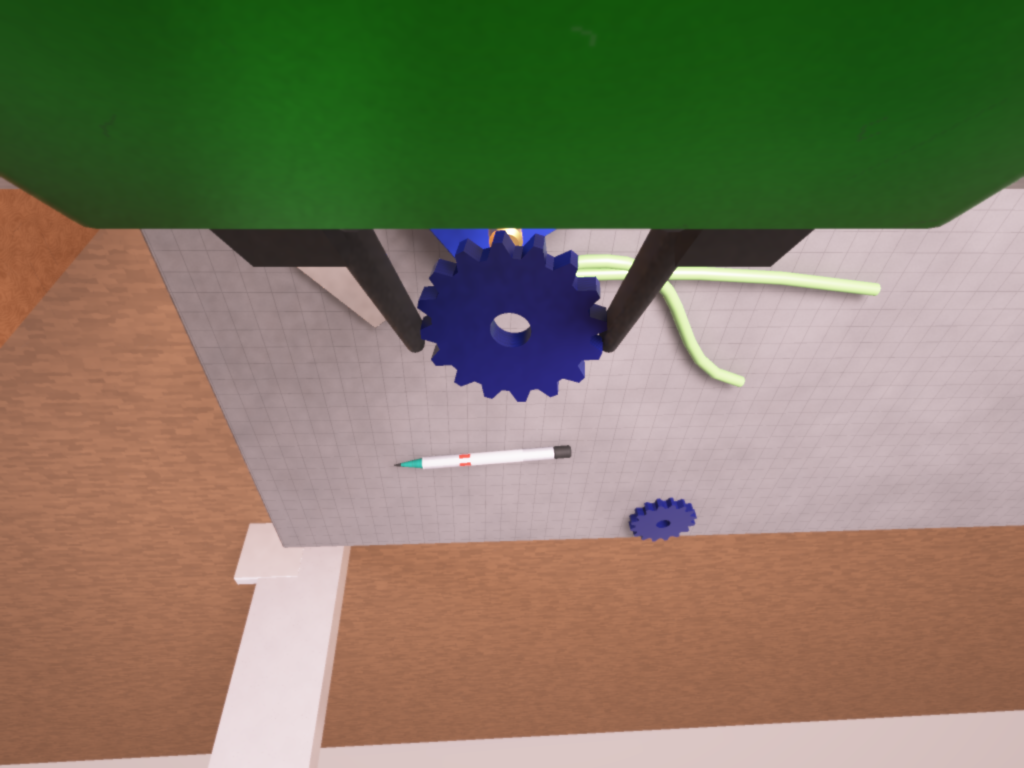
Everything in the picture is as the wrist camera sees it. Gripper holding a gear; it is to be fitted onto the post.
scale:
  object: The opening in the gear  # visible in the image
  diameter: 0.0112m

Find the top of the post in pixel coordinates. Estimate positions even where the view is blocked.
[506, 244]

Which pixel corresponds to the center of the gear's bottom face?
[513, 316]

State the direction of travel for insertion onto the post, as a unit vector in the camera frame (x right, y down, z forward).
[-0.06, -0.71, 0.71]

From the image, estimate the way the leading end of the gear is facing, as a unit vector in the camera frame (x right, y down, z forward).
[0.10, -0.64, 0.76]

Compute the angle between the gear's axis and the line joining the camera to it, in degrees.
33.9°

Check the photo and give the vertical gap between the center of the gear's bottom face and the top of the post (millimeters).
37 mm

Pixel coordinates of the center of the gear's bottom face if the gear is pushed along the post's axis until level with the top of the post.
[506, 244]

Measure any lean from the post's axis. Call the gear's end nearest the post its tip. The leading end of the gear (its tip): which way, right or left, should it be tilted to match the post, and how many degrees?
Left, 8.8°

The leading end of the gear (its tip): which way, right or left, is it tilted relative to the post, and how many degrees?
Right, 8.8°

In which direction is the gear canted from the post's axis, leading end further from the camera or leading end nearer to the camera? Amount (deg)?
further, 5.6°

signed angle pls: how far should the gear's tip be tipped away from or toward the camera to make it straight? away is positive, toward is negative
-5.6°
